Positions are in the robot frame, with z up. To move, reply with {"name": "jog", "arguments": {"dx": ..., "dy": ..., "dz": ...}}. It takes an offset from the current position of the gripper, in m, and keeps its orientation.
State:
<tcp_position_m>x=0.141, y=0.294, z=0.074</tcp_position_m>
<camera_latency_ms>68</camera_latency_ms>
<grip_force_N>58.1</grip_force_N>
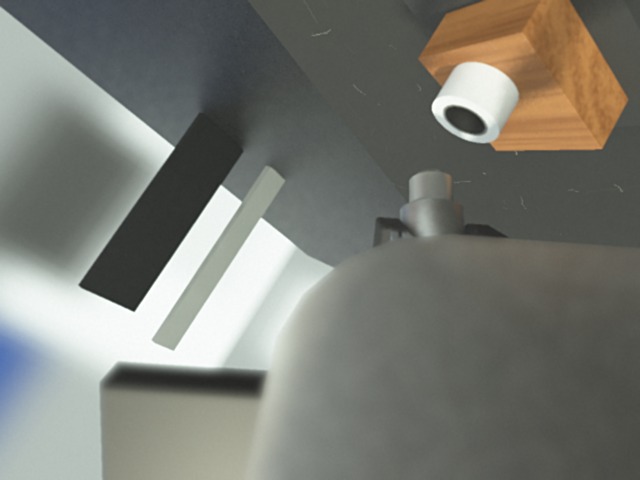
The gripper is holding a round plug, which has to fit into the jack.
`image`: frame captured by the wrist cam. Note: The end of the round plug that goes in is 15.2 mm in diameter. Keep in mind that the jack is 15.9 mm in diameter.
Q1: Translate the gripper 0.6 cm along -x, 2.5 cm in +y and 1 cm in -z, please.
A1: {"name": "jog", "arguments": {"dx": -0.006, "dy": 0.025, "dz": -0.010}}
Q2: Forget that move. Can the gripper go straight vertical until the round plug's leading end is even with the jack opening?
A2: {"name": "jog", "arguments": {"dx": 0.000, "dy": 0.000, "dz": -0.024}}
